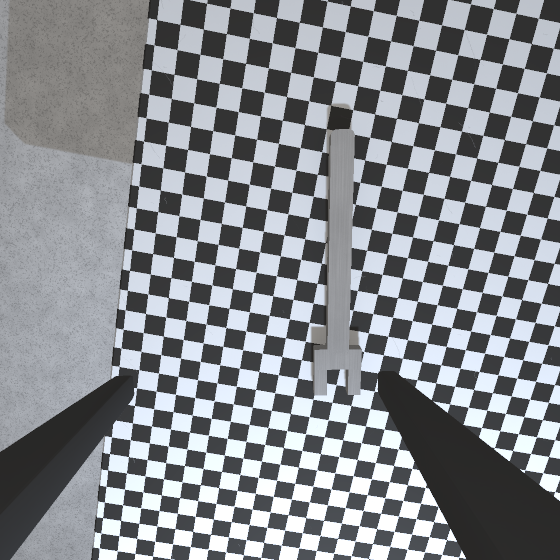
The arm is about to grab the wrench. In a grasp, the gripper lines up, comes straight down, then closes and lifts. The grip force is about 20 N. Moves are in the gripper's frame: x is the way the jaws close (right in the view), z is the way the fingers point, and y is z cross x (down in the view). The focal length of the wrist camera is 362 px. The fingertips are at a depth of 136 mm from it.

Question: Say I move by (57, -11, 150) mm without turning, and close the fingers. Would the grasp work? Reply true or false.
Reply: true

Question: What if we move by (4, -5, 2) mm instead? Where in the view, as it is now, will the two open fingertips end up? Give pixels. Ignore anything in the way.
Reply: (143, 370) and (386, 365)

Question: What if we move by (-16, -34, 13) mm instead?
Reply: (98, 289) and (330, 285)

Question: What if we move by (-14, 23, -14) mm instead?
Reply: (85, 466) and (347, 461)

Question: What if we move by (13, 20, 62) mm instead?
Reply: (203, 366) and (369, 363)
